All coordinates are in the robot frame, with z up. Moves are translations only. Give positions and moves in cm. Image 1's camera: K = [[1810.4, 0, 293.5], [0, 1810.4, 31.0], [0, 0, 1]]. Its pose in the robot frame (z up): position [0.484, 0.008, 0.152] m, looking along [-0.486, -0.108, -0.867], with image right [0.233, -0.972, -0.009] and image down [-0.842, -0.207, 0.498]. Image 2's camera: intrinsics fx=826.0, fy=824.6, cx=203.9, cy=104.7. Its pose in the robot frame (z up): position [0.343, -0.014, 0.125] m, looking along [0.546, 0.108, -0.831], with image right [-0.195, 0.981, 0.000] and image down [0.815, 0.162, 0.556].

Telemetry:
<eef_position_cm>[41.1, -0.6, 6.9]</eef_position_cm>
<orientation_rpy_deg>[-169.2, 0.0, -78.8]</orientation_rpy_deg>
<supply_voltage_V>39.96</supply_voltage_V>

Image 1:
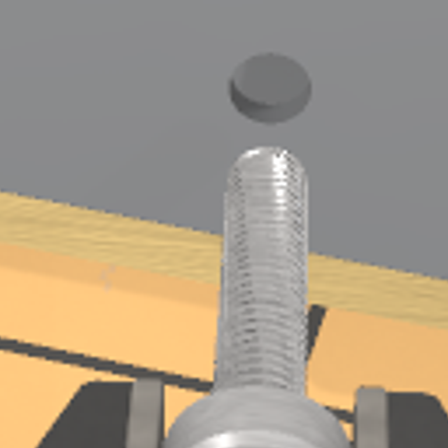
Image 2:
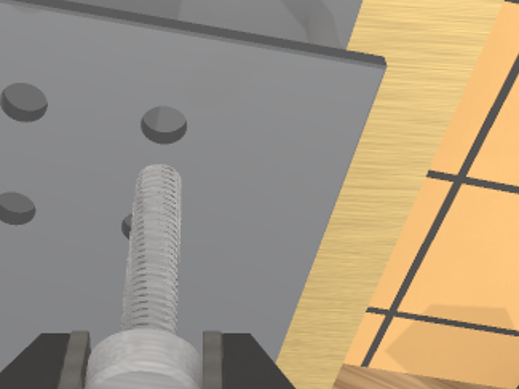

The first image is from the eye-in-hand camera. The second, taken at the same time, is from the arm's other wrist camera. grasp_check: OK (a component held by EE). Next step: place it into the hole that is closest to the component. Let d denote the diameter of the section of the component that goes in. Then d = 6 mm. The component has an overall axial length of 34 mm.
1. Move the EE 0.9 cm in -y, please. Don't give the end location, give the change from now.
[0.0, -0.9, 0.0]
